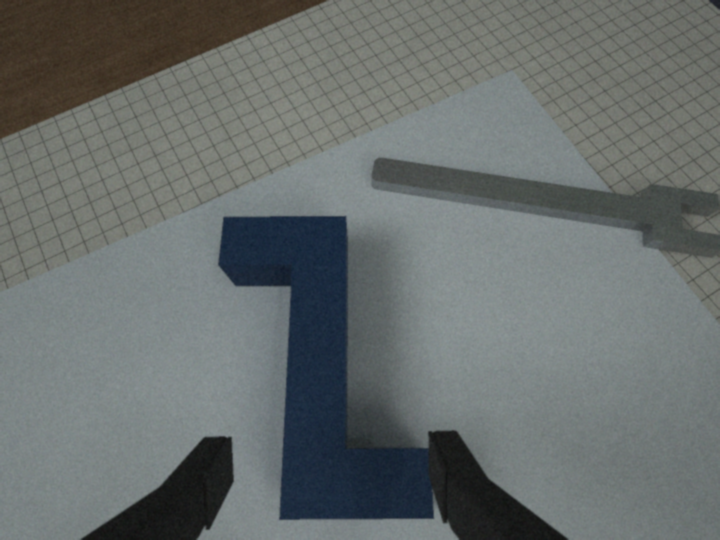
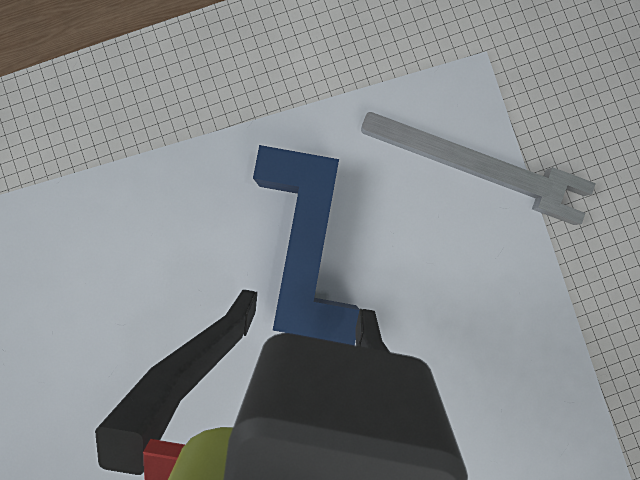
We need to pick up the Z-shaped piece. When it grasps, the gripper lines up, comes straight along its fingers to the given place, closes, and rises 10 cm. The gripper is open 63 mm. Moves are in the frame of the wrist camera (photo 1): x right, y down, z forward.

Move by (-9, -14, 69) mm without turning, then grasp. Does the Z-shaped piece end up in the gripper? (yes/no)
yes
